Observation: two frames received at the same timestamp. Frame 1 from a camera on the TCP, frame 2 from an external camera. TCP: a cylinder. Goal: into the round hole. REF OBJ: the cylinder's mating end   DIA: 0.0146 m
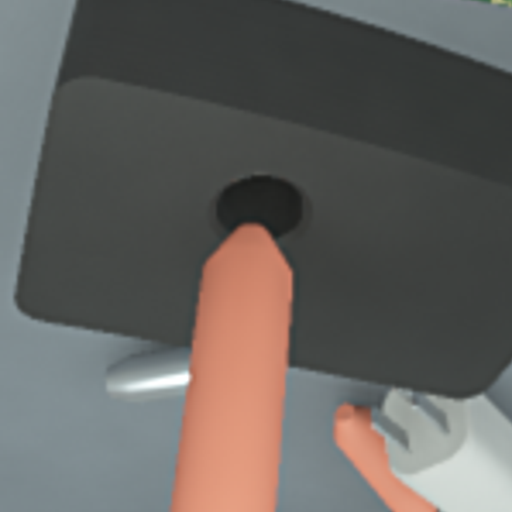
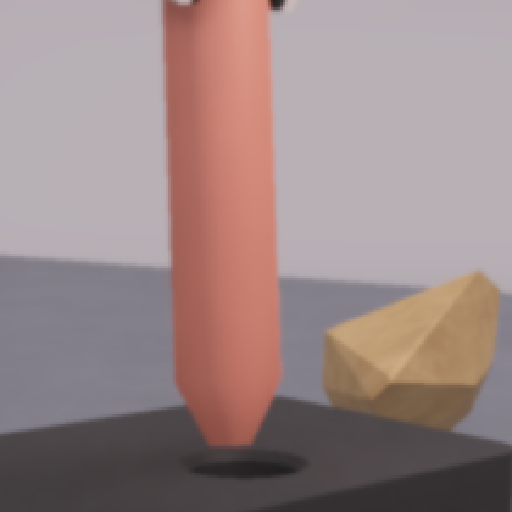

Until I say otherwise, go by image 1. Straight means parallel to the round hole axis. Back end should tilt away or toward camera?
toward
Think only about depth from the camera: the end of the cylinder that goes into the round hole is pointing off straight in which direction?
Toward the camera
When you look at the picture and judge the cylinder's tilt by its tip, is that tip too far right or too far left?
The tip is too far right.
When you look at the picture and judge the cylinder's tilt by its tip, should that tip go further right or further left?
The tip should go further left.
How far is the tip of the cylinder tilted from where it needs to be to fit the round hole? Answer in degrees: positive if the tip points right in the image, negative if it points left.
+7°
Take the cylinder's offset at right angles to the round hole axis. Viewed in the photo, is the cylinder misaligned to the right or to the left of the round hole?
Left
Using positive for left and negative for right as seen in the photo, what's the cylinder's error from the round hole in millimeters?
+1.6 mm
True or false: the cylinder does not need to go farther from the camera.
True
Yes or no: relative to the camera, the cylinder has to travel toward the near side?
Yes
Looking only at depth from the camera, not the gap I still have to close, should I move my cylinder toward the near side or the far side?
Toward the near side.
